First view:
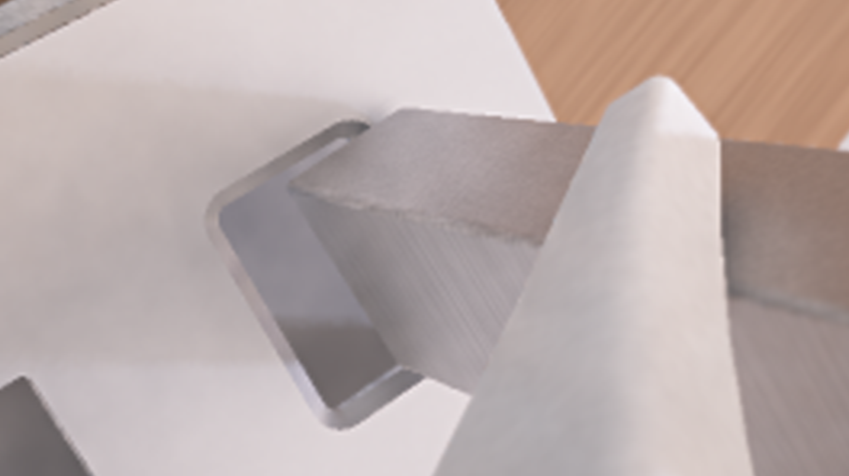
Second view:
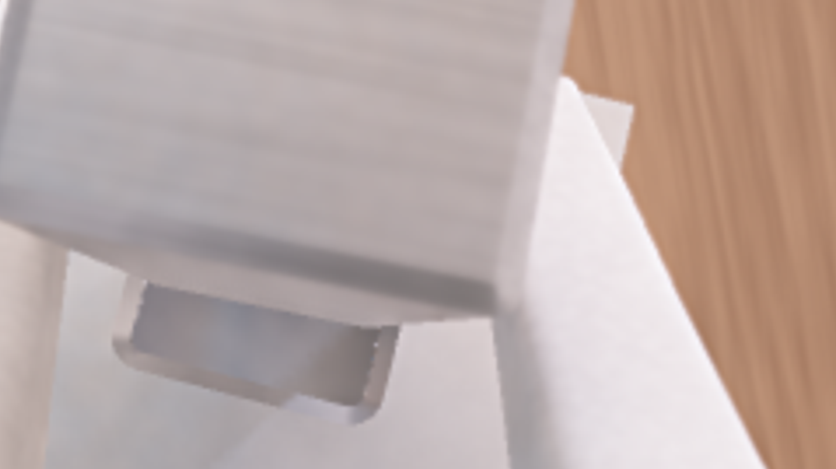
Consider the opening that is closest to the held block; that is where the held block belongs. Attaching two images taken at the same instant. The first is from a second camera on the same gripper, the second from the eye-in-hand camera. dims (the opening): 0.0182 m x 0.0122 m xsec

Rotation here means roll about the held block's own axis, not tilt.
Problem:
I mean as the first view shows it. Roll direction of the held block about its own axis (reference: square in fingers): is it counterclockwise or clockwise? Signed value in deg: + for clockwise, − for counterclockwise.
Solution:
12
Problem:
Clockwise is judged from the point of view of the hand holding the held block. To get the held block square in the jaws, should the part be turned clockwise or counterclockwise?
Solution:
Counterclockwise
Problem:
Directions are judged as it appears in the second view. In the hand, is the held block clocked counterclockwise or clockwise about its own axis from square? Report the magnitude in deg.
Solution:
Clockwise, 12°
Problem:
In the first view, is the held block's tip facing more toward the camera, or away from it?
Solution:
Away
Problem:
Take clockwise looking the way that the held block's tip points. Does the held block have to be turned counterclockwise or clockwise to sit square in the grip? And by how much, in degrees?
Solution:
Counterclockwise, 12°
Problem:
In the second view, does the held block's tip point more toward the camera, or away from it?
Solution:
Away
